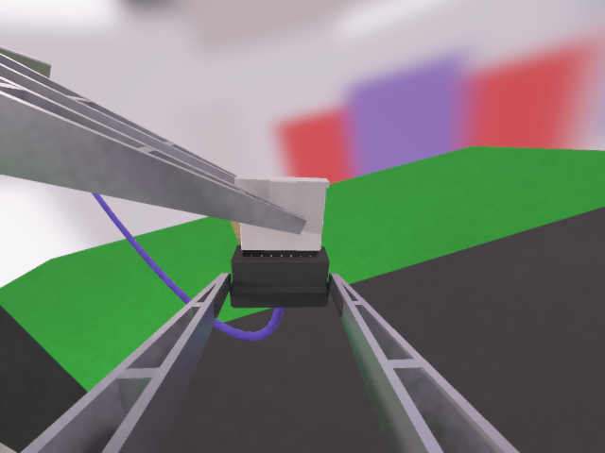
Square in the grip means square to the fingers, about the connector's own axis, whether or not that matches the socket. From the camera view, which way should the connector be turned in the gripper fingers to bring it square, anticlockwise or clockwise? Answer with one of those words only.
anticlockwise
